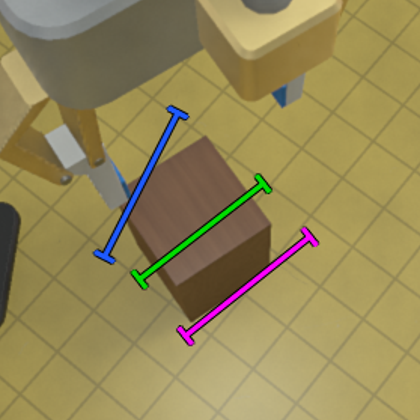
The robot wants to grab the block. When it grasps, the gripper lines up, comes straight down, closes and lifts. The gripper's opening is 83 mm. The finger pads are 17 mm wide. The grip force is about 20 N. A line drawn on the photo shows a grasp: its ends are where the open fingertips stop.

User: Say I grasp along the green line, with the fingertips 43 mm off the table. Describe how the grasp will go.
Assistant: It's held firmly, and lifts cleanly.
